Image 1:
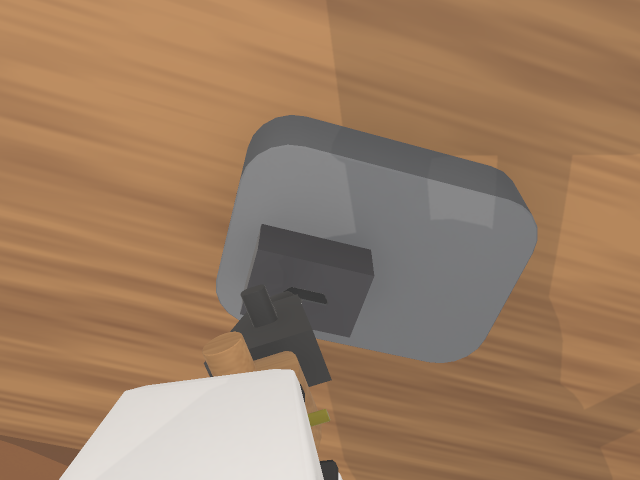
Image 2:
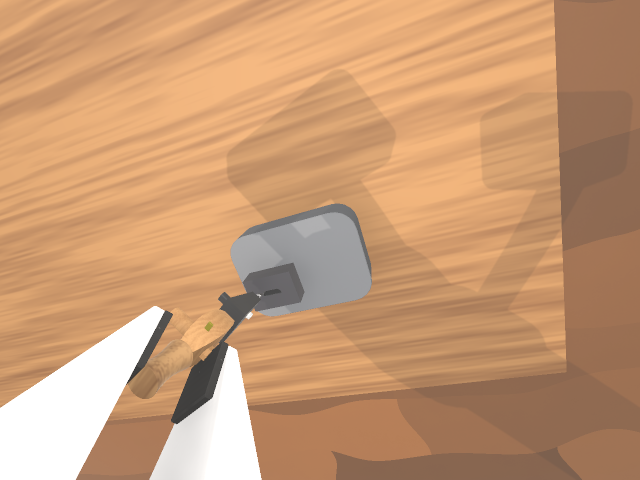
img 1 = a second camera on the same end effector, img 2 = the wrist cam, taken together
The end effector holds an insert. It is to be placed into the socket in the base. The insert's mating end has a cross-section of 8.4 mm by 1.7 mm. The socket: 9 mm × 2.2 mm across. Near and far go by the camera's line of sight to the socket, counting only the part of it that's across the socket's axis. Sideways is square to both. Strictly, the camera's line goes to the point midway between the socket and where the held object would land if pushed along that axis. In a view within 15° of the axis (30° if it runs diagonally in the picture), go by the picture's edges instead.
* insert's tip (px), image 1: [280, 295]
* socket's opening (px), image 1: [305, 295]
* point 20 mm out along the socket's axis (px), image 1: [303, 369]
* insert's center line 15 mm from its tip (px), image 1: [274, 331]
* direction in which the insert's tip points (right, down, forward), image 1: [-0.01, -0.31, 0.95]
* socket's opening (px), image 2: [271, 292]
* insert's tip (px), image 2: [259, 296]
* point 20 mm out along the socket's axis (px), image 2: [256, 319]
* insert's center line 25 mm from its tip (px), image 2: [228, 319]
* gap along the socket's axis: 2.0 mm
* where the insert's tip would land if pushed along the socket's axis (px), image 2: [261, 294]
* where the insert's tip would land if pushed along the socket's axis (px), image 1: [281, 288]
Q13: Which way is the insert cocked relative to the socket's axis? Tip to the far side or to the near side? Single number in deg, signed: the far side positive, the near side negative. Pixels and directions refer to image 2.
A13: 6.0
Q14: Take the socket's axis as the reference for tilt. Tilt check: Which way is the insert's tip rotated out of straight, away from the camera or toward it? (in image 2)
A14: The tip is rotated 6.0° away from the camera.
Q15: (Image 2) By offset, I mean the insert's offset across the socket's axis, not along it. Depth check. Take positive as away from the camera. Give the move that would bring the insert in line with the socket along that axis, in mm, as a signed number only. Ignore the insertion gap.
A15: -3.5
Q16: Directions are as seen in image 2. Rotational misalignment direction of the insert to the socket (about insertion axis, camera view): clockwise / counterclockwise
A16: counterclockwise
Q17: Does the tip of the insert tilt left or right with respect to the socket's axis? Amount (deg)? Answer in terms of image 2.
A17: 12.5 degrees right
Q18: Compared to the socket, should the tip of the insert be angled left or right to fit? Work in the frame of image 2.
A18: Left.
